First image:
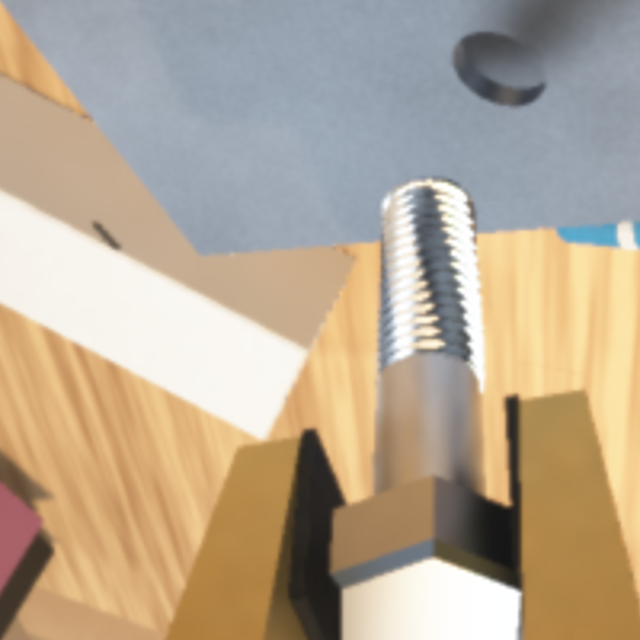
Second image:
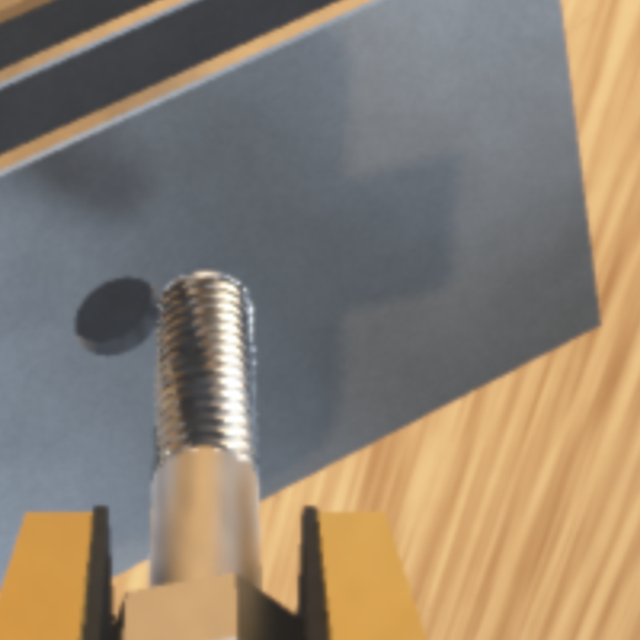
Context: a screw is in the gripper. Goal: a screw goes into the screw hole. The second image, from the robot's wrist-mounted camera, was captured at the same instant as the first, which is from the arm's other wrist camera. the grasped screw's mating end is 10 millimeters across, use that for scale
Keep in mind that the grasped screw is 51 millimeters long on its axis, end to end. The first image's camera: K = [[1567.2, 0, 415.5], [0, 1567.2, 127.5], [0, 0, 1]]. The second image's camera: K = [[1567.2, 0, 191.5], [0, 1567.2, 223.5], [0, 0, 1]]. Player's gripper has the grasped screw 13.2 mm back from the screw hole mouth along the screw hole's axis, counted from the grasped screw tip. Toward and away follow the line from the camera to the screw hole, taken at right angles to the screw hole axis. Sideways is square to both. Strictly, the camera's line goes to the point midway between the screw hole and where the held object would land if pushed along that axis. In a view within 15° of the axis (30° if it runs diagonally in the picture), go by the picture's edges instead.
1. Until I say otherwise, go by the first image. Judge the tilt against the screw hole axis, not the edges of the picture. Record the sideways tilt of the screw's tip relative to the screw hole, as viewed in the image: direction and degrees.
Left, 17°
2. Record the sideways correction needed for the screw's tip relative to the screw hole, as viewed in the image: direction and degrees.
Right, 17°
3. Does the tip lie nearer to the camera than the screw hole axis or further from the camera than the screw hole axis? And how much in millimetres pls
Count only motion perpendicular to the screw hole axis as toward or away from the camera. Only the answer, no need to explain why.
10 mm further
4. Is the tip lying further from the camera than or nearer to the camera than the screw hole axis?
Further
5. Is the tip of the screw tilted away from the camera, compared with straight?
Yes
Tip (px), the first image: (428, 210)
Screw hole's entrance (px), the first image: (498, 69)
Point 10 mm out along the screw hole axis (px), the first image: (465, 135)
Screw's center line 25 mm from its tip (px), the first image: (429, 385)
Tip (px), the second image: (205, 306)
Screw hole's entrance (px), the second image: (118, 317)
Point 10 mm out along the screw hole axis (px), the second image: (151, 366)
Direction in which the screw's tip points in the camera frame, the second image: [0.01, -0.60, 0.80]
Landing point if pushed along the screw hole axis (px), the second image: (158, 244)
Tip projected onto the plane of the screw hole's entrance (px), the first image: (472, 124)
